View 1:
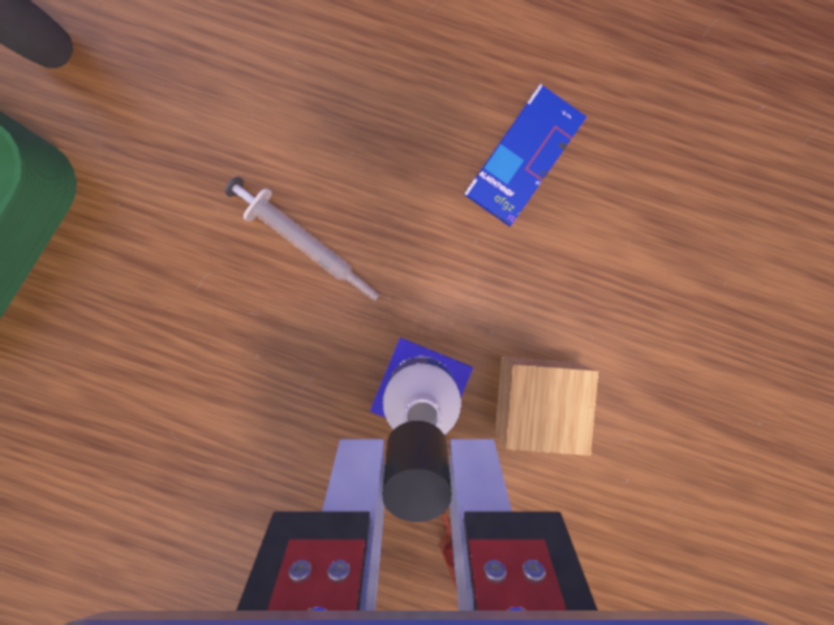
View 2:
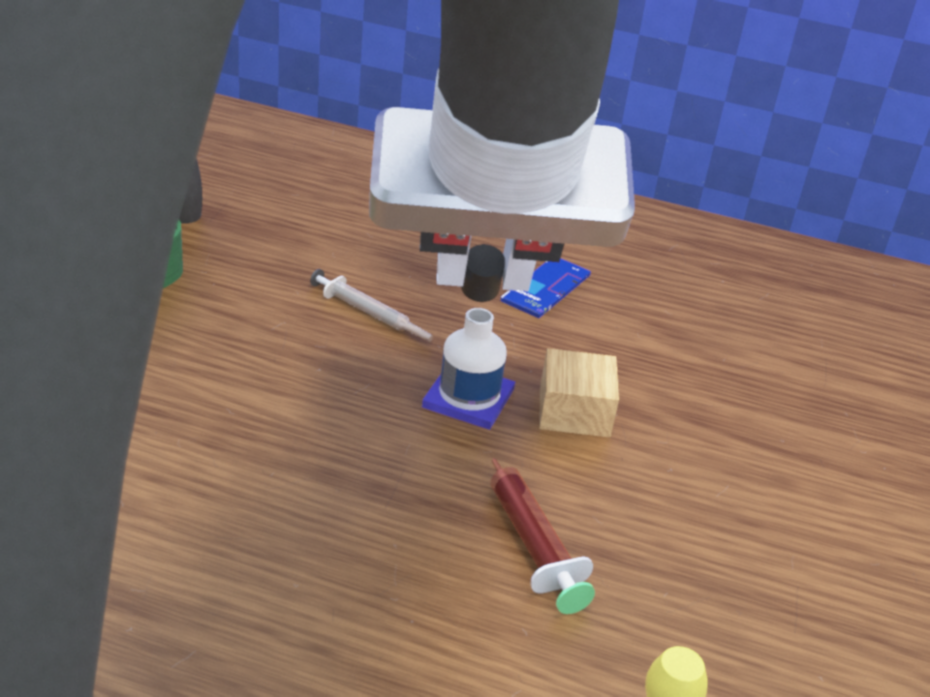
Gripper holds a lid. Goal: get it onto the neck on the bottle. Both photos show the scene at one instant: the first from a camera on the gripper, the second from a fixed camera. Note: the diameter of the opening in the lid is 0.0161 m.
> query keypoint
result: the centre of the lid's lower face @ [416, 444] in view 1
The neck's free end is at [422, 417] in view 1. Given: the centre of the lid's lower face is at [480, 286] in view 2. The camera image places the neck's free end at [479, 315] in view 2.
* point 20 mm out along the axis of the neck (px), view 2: [483, 285]
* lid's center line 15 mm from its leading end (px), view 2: [483, 269]
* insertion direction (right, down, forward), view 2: [-0.10, 0.80, 0.59]
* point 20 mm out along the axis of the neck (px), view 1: [423, 433]
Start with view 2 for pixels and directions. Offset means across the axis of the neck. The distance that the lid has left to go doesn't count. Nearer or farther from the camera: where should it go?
farther
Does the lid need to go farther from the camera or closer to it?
Farther from the camera, by 4 mm.
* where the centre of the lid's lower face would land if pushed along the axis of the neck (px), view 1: [417, 426]
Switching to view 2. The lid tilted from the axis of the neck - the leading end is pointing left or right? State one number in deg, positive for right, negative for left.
-2
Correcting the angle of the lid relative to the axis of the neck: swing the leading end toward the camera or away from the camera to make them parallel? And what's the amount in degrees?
toward, 21 degrees
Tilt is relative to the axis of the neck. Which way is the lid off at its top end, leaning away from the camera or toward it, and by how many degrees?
Toward the camera, 21°
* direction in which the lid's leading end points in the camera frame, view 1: [0.00, -0.39, 0.92]
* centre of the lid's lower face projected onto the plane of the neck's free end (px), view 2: [475, 319]
